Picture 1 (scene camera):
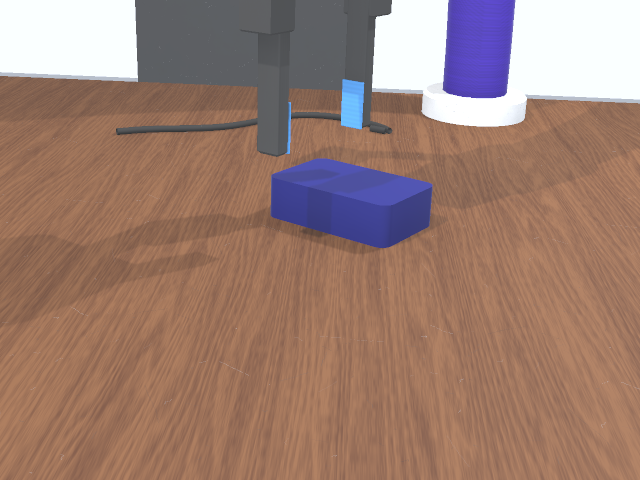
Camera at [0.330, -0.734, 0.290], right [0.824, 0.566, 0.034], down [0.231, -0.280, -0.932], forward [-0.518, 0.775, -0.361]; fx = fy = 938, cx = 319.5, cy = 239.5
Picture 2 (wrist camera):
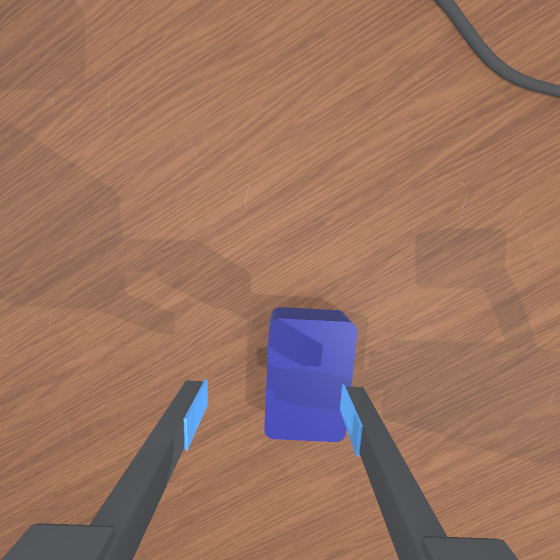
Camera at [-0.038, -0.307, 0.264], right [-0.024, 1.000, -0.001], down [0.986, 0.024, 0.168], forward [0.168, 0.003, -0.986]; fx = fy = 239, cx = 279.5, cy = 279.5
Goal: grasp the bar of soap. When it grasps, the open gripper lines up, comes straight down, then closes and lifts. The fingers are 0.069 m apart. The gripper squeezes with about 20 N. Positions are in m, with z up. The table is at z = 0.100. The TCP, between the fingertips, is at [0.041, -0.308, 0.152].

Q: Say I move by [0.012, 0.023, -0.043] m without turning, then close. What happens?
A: It's held firmly, and lifts cleanly.
